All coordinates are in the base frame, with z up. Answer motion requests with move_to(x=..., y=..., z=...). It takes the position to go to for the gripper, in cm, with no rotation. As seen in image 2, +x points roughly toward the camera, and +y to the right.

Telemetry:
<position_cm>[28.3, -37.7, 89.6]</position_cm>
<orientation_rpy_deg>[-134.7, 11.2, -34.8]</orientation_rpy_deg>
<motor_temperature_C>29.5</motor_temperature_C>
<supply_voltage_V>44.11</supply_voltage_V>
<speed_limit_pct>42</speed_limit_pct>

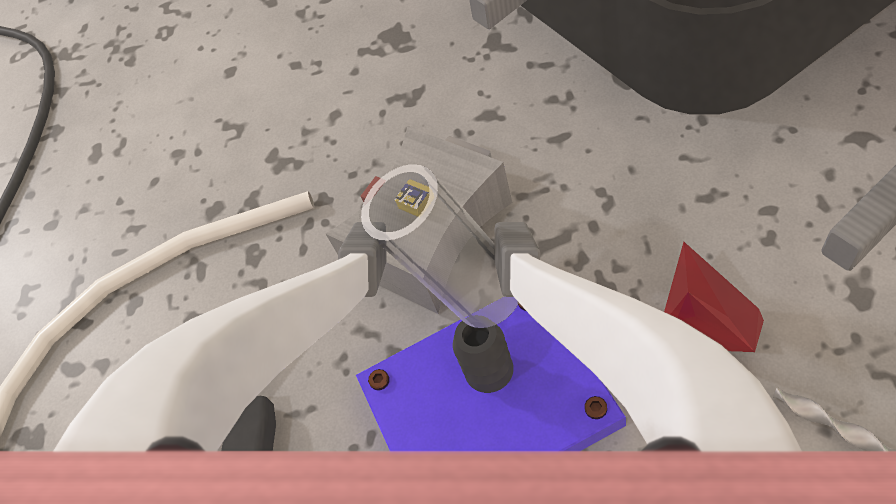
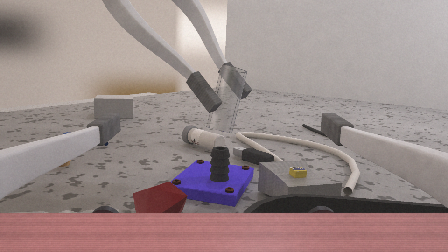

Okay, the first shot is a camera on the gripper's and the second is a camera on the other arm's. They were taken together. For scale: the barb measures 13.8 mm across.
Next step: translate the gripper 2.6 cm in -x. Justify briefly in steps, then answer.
Now at [28.3, -37.7, 89.6]
Move by [-2.6, 0.0, 0.0]
x: 28.3 - 2.6 = 25.7
y: -37.7 + 0.0 = -37.7
z: 89.6 + 0.0 = 89.6
=> move_to(x=25.7, y=-37.7, z=89.6)
